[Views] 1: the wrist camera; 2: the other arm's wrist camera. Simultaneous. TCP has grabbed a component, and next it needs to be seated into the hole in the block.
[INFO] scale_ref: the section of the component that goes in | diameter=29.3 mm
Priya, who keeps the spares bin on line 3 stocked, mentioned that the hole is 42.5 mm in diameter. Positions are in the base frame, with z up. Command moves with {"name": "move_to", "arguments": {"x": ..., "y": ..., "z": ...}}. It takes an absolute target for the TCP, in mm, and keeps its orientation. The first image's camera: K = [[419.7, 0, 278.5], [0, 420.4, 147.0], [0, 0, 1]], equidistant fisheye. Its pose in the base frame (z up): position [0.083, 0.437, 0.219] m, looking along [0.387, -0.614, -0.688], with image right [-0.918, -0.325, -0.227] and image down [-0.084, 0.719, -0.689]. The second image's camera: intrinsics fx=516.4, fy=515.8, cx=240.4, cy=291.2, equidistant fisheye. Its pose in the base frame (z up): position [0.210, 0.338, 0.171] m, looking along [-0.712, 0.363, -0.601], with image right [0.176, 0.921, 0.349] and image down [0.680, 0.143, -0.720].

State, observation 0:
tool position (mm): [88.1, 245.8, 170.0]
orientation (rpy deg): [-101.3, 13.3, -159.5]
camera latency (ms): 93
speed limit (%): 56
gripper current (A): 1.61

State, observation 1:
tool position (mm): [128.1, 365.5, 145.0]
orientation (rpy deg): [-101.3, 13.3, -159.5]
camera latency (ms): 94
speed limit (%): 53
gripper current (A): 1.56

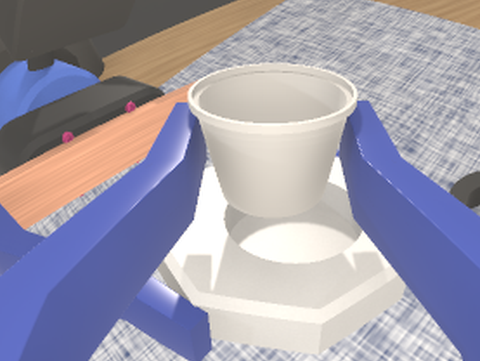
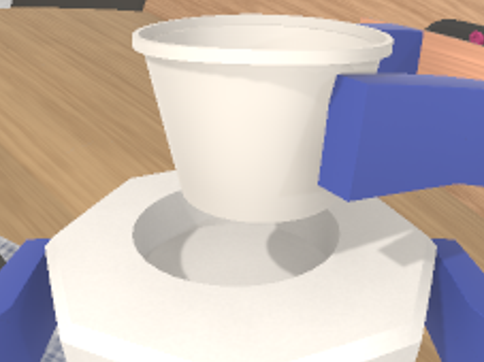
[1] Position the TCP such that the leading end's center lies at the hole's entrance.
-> {"name": "move_to", "arguments": {"x": 124.2, "y": 365.9, "z": 132.7}}
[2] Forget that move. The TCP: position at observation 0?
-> [88.1, 245.8, 170.0]
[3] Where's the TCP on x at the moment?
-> 128.1
